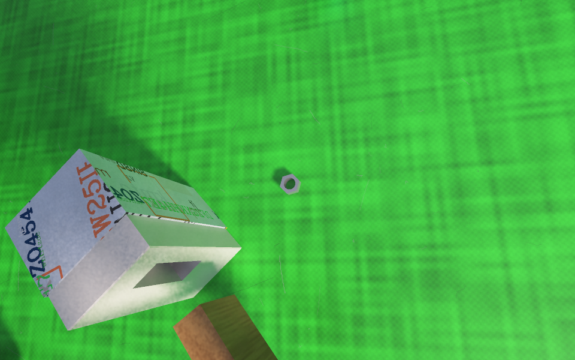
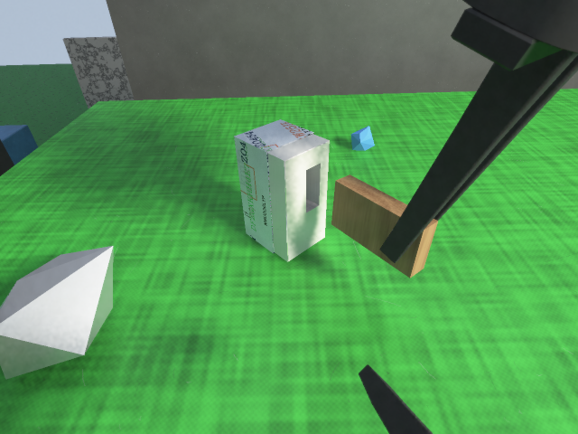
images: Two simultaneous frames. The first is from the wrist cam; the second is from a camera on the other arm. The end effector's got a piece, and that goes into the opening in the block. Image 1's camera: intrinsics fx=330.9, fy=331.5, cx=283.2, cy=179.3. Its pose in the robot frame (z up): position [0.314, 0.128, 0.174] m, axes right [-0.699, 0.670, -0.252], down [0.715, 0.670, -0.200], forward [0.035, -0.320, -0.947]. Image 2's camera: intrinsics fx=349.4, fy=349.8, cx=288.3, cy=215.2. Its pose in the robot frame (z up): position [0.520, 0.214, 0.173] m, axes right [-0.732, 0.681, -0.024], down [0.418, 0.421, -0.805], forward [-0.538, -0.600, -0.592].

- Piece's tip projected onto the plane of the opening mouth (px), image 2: (316, 187)
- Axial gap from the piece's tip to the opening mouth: 20.8 mm
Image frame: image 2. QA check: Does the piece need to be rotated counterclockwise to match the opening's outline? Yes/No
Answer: Yes
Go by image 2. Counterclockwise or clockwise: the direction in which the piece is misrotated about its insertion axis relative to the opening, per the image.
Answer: clockwise
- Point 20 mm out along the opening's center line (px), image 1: (200, 312)
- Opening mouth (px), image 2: (313, 188)
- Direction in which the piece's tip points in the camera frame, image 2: [-0.61, -0.46, 0.64]
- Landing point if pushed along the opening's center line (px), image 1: (176, 267)
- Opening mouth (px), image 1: (171, 273)
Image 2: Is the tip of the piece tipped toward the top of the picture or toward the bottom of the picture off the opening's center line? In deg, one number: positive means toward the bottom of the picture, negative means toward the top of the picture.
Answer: -3
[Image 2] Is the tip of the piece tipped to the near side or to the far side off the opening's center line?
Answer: Far side
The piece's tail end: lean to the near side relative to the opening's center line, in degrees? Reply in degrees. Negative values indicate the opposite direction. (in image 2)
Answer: 4
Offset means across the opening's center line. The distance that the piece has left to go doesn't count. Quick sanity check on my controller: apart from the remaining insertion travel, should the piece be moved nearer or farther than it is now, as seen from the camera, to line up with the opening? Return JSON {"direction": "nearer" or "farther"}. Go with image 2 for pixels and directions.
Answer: {"direction": "nearer"}
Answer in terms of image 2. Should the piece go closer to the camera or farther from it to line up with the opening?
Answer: Closer
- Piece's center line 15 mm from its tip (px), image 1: (228, 343)
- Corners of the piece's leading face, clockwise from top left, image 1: (172, 326), (199, 304), (234, 294), (213, 312)
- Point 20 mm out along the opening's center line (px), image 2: (336, 200)
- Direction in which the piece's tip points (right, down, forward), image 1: [-0.61, -0.73, 0.32]
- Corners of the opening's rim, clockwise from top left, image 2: (306, 170), (320, 163), (319, 205), (306, 213)
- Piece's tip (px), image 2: (340, 200)
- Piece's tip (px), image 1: (207, 308)
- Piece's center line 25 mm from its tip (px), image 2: (370, 218)
